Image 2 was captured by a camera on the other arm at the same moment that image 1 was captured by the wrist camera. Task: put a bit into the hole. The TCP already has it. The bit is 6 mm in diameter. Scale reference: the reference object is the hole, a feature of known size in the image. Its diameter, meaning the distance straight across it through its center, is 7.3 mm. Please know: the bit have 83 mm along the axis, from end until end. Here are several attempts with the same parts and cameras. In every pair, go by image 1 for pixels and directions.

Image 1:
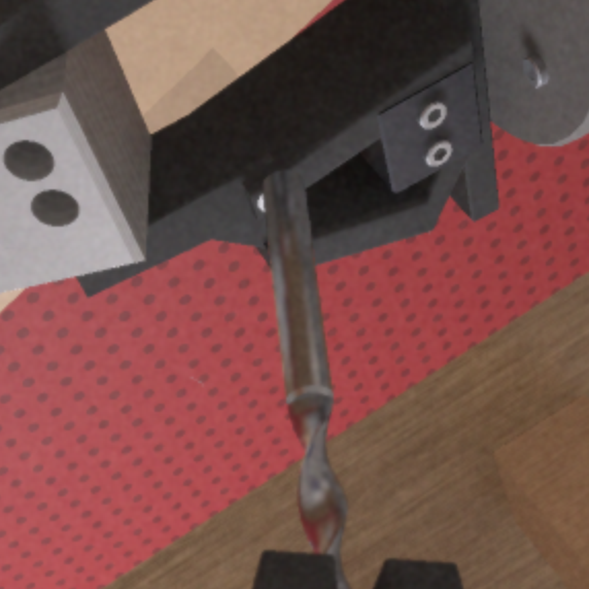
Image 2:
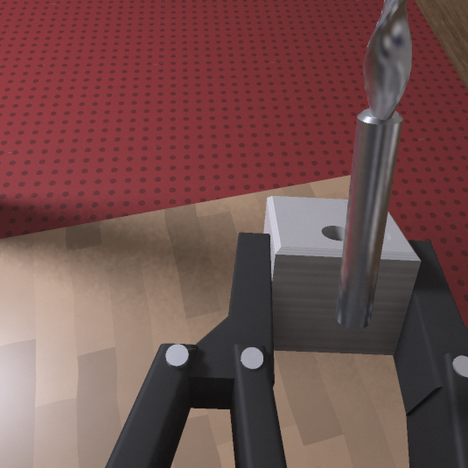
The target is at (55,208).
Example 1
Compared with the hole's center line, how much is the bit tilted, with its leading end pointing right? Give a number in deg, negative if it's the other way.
-4
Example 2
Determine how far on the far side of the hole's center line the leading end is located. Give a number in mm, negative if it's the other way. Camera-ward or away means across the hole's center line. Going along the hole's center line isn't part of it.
-7.7
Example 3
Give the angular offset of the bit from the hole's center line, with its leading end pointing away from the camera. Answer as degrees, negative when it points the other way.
-4
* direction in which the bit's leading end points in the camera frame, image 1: [-0.03, -0.89, 0.46]

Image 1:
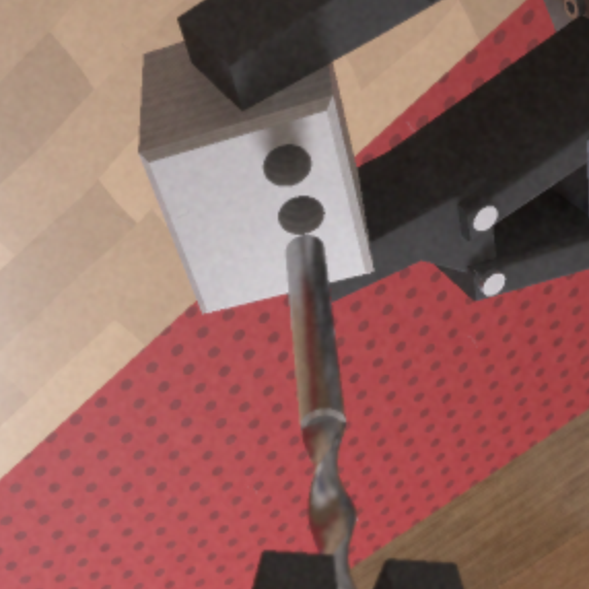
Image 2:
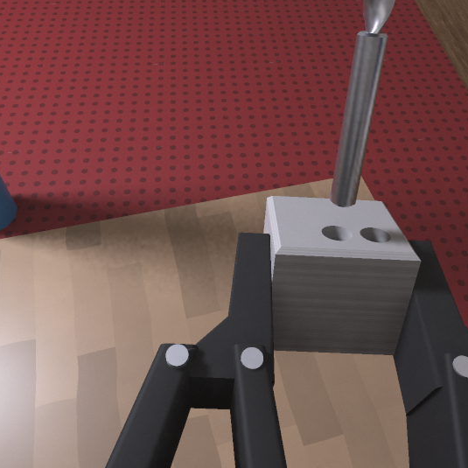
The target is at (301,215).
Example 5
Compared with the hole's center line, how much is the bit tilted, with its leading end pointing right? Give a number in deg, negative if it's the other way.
0
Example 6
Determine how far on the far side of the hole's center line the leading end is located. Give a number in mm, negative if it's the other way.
0.0
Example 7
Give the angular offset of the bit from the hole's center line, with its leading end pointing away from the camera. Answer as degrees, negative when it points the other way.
0
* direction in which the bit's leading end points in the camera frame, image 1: [0.03, -0.78, 0.62]

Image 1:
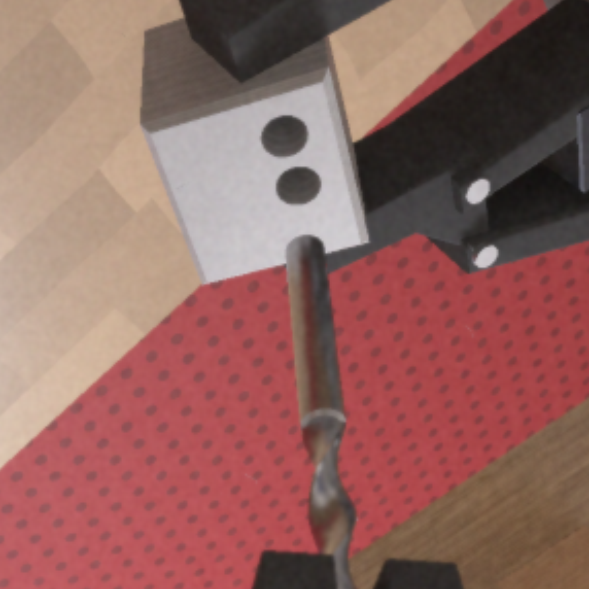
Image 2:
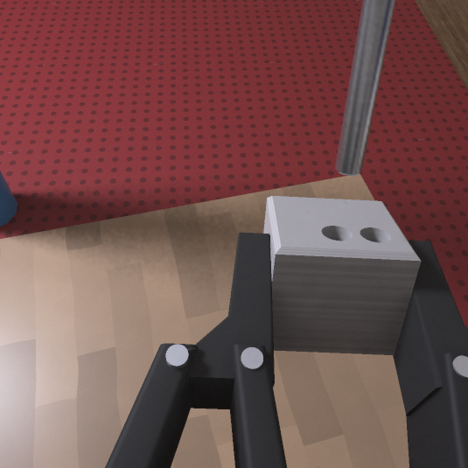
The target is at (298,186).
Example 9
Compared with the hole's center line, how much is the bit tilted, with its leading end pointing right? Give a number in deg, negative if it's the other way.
0
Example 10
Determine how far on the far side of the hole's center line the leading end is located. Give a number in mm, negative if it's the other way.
0.0
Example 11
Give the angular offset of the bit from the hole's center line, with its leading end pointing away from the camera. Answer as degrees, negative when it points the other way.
0
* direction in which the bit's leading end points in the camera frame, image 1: [0.03, -0.78, 0.62]
